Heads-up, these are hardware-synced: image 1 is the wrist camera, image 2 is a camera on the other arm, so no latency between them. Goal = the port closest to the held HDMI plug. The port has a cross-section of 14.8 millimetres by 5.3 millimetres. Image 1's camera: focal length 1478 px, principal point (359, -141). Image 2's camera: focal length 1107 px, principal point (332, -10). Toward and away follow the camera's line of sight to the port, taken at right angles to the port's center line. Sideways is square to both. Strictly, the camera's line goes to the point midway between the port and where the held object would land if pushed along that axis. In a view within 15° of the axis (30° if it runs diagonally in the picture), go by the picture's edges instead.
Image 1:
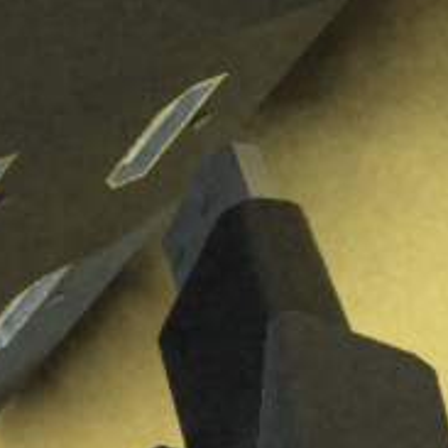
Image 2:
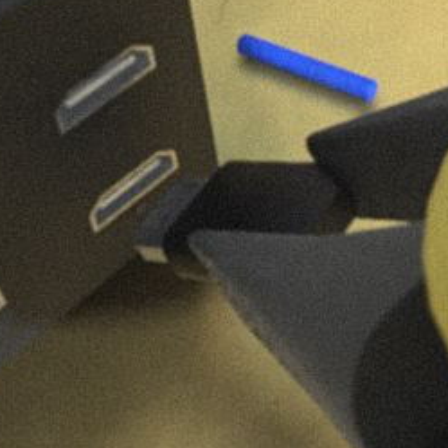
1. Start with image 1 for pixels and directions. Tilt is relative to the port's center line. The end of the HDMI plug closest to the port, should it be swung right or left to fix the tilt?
It should be swung left.
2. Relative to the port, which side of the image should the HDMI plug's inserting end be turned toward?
Left
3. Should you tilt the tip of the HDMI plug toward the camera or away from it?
toward
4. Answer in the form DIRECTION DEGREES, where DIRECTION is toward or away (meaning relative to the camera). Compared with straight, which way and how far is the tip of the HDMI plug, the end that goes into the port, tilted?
away 33
